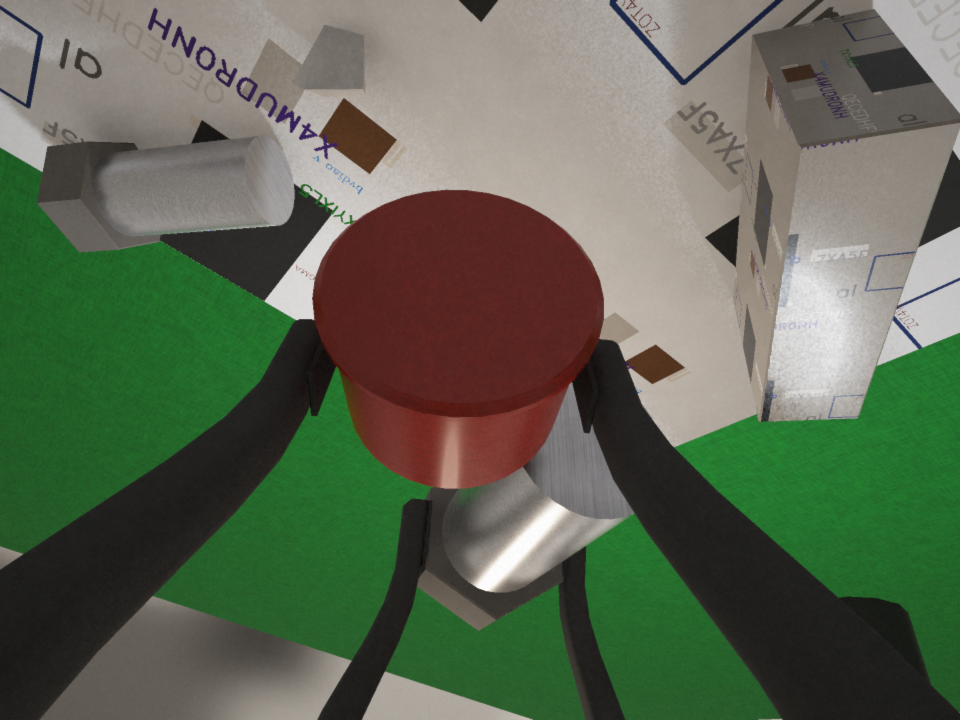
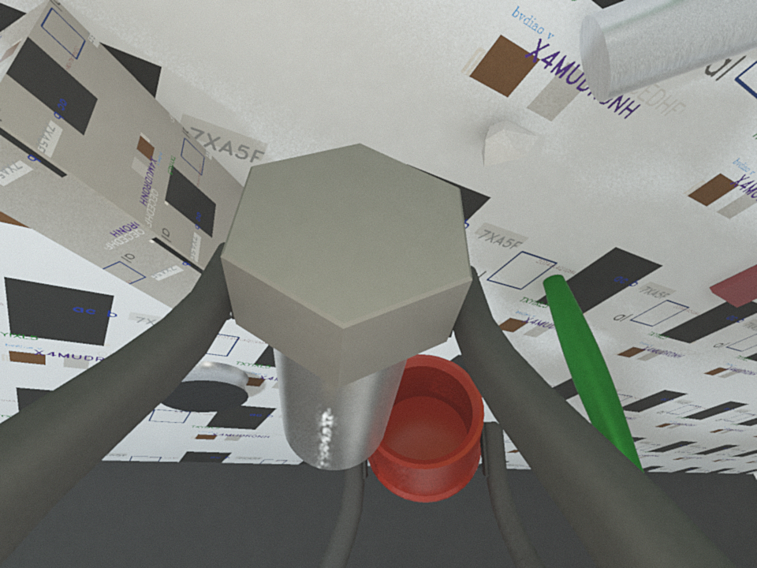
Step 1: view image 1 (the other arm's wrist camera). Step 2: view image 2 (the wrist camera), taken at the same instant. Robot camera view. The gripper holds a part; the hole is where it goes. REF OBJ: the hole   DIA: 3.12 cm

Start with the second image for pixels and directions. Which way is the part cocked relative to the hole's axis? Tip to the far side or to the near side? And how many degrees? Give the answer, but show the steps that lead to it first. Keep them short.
If it were straight, the part would be seen about 26° from end-on
It's seen about 23° from end-on
Its tail end leans 26 - 23 = 3° to the near side, so its tip points to the far side
Answer: far side, 3°

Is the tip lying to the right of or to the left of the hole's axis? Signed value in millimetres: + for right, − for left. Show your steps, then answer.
Tip at [335, 417], hole at [422, 406]
Gap along the axis ≈ 5.8 mm
Pushed straight in, it lands at [338, 425]
Its miss has a component of 85.9 px left
Scale that way ≈ 3.25 px/mm
Offset = 85.9 / 3.25 = 26.4 mm
Answer: -26.4

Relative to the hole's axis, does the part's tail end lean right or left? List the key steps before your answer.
Tip at [335, 417]
50 mm back along its center line: [344, 320]
If it were straight, that would be at [298, 318]
The difference has a component of 44.3 px right
At about 4.72 px/mm, that's 44.3 / 4.72 = 9.4 mm
Its tail end leans asin(9.4 / 50) = 11° that way, so its tip points left
Answer: right
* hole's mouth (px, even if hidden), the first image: [454, 388]
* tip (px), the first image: [590, 438]
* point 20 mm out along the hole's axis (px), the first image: [450, 437]
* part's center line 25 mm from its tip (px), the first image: [543, 486]
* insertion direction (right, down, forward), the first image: [0.07, -0.54, -0.84]
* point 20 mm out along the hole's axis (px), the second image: [421, 374]
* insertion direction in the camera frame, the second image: [0.09, 0.64, 0.76]
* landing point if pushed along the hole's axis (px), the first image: [597, 424]

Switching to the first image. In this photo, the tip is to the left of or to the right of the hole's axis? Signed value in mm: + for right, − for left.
26.4

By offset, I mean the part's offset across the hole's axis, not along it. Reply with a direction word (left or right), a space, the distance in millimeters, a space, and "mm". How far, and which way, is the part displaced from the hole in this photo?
right 26.4 mm

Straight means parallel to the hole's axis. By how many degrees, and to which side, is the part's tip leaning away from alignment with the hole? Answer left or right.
11 degrees, right

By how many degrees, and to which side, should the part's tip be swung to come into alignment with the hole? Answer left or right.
11 degrees, left
